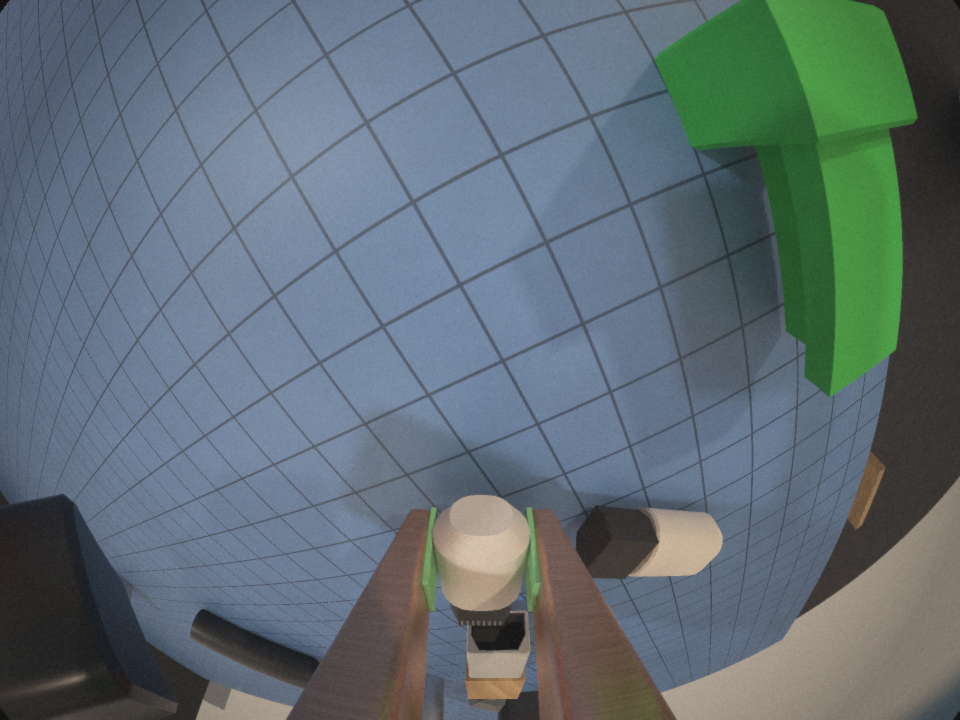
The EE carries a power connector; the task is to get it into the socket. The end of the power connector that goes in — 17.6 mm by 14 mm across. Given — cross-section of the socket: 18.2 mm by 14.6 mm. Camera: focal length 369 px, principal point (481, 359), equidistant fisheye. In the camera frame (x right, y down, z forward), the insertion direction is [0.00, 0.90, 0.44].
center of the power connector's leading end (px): (481, 605)
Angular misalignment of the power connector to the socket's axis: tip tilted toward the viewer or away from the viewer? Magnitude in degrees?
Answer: away, 1.0 degrees
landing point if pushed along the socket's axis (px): (481, 634)
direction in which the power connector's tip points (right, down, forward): [0.00, 0.89, 0.45]
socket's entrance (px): (498, 631)
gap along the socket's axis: 24.9 mm
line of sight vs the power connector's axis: 25.0 degrees
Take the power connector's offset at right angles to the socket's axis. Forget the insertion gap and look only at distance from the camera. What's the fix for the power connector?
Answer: Move it away from the camera.
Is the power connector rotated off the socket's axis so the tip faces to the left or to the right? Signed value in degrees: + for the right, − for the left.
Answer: 0.0
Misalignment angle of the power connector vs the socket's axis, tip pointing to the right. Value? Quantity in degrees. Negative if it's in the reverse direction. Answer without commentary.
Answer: 0.0
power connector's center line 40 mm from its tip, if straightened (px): (481, 525)
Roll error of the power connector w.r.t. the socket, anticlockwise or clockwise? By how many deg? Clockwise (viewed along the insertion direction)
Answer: anticlockwise, 1.0 degrees
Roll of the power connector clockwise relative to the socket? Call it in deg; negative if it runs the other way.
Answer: -1.0
